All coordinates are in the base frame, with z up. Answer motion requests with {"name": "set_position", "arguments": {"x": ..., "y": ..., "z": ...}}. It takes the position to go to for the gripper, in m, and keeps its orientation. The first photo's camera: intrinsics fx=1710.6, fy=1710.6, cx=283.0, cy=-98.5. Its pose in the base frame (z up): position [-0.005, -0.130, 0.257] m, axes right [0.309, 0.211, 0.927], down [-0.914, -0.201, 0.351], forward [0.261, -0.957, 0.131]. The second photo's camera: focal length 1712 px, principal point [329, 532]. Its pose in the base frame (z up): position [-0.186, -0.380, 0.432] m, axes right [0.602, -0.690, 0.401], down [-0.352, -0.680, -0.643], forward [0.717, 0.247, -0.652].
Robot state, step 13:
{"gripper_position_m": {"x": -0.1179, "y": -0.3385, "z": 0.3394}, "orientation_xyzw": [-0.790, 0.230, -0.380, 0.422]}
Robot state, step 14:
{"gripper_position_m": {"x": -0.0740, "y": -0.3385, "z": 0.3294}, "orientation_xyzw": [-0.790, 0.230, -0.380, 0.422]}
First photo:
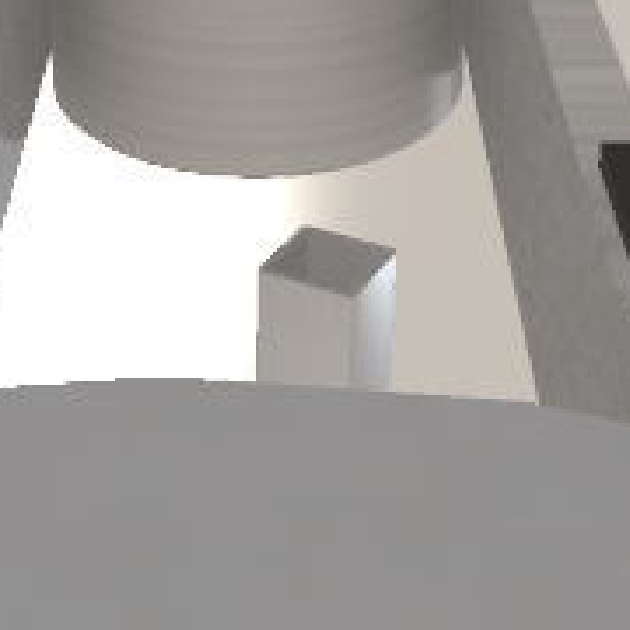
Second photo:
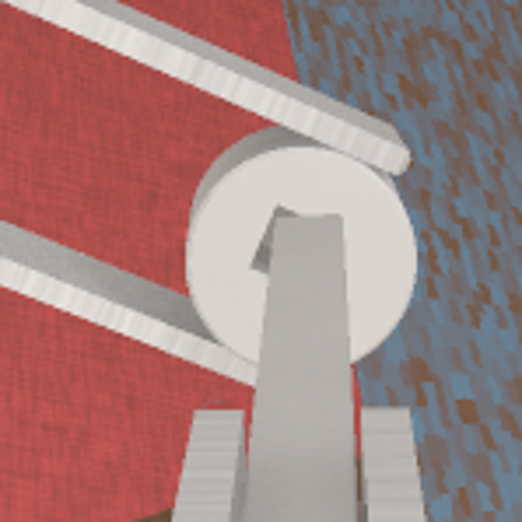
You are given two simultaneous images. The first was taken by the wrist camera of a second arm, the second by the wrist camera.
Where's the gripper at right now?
{"x": -0.0740, "y": -0.3385, "z": 0.3294}
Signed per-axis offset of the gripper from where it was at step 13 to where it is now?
{"x": 0.0439, "y": 0.0000, "z": -0.0100}
